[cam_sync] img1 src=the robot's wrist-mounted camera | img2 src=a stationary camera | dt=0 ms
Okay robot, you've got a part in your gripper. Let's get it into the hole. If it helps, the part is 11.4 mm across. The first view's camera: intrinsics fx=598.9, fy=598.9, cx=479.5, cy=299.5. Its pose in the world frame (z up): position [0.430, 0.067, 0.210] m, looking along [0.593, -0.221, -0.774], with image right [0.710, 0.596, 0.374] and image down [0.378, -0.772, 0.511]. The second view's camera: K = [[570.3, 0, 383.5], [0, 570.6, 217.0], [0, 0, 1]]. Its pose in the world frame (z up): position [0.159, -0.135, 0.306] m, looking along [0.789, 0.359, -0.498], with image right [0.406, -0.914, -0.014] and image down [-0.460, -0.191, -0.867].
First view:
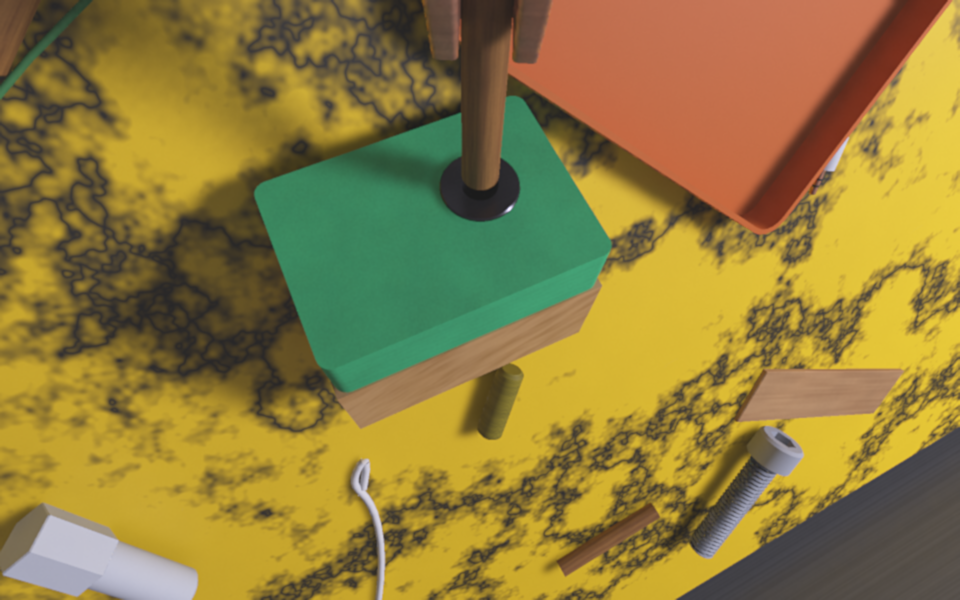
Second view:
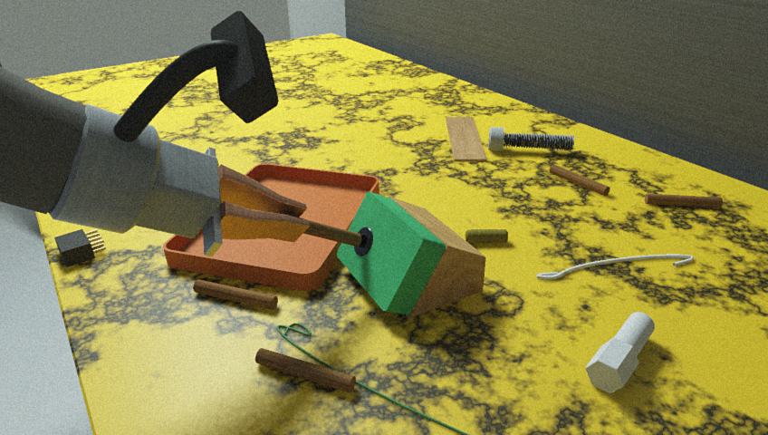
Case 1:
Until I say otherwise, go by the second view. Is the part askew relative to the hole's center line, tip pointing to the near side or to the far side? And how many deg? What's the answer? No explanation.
0 degrees
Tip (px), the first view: (480, 174)
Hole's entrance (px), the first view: (480, 184)
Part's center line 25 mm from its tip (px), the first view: (482, 118)
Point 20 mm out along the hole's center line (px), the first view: (481, 144)
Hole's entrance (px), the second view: (362, 241)
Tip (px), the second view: (357, 240)
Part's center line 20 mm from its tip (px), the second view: (338, 235)
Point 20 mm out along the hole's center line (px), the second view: (343, 236)
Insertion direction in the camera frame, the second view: [0.76, 0.24, 0.60]
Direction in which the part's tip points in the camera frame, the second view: [0.77, 0.23, 0.60]
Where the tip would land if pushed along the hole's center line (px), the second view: (362, 241)
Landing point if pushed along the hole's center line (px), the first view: (479, 184)
